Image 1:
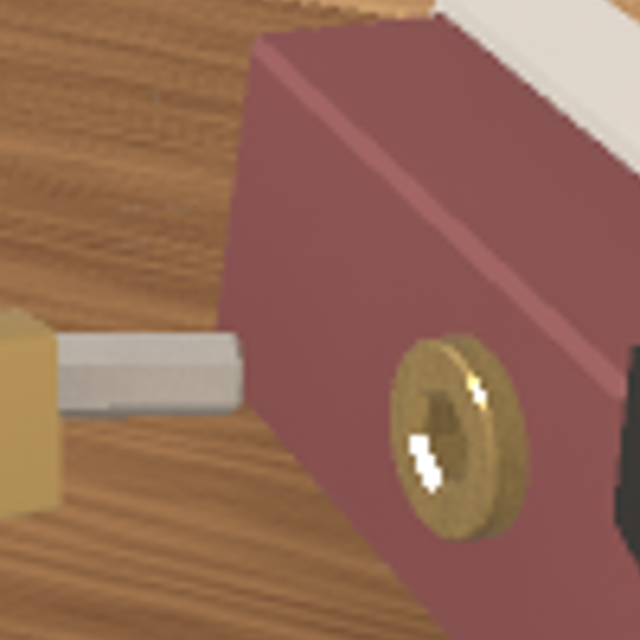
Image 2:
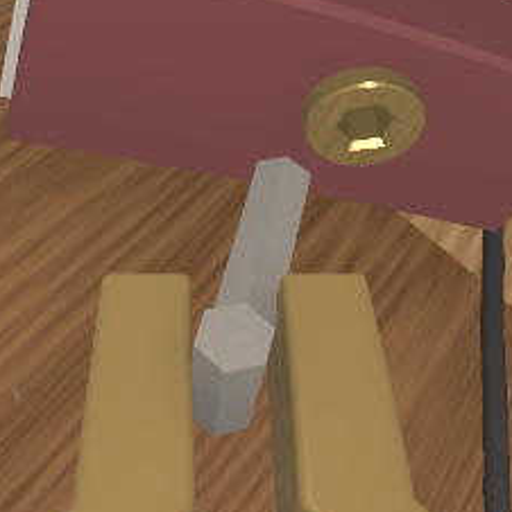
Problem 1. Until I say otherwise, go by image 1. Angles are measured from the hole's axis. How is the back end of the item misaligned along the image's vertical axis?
Tilted up
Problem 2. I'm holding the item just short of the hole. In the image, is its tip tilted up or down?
Down
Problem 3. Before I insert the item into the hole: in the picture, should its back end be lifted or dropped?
Dropped
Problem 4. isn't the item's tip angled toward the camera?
yes
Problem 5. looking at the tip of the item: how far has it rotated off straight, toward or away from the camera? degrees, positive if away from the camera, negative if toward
-15°
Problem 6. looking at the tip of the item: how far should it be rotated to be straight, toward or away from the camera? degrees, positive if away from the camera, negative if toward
+15°
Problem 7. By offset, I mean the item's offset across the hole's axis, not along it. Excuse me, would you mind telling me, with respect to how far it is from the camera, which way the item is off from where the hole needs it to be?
Too far from the camera
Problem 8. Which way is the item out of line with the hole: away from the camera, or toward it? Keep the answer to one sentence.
It is out of line away from the camera.
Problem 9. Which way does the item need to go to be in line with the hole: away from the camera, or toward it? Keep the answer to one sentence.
It needs to go toward the camera.
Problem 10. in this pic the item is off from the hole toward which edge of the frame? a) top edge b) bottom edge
a
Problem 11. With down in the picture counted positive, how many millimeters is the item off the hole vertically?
-9 mm
